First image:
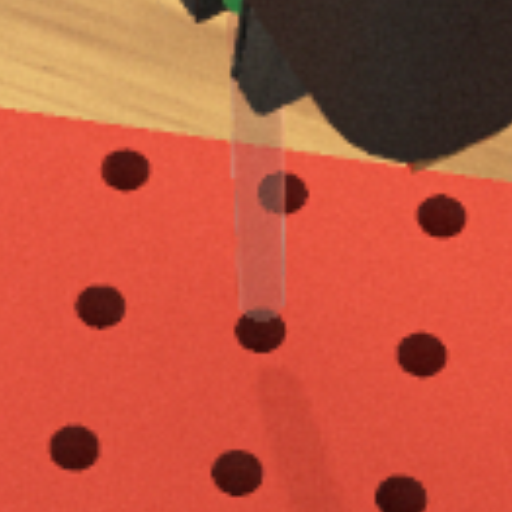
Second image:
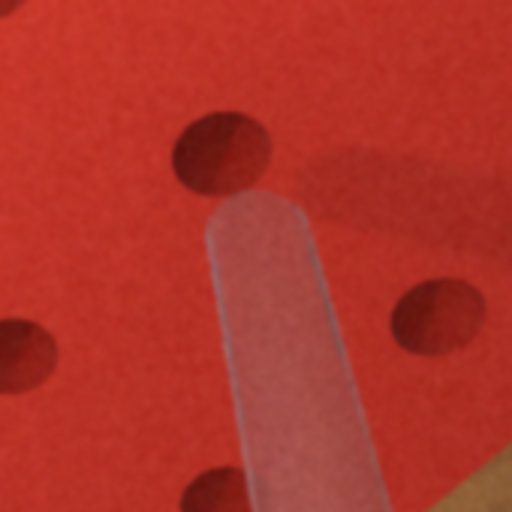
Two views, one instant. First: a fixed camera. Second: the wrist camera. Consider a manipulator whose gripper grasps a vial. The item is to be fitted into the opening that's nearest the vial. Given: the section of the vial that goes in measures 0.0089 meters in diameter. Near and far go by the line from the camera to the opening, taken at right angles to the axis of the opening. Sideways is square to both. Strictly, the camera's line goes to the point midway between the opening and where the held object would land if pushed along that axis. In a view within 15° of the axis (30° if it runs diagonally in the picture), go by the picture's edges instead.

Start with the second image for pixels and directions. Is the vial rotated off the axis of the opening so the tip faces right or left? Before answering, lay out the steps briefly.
Tip at (256, 228)
30 mm back along its center line: (311, 470)
If it were straight, that would be at (384, 473)
The difference has a component of 63.4 px left
At about 14.48 px/mm, that's 63.4 / 14.48 = 4.4 mm
Its tail end leans asin(4.4 / 30) = 8° that way, so its tip points right
So: Right
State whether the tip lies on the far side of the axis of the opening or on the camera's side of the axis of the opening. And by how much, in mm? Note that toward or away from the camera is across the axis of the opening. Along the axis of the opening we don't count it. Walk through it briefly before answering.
The second image: tip at (256, 228), opening at (221, 154)
The first image: tip at (261, 303), opening at (260, 330)
Let g be the gap along the axis, d the offset away from the second image's camera, and s the offset to the right in the second image
s ≈ -0.4 mm
In the second image it looks 7.1 mm out along the axis: 0.57 g + 0.82 d = 7.1
In the first image it looks 5.1 mm out along the axis: 0.48 g - 0.81 d - 0.34 s = 5.1
Solving: g = 11.5 mm, d = 0.7 mm
So: Far side, 0.7 mm
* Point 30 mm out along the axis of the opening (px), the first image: (272, 252)
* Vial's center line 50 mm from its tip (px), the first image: (257, 132)
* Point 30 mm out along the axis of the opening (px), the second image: (329, 357)
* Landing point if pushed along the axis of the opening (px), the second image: (221, 161)
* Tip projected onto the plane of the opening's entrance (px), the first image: (257, 332)
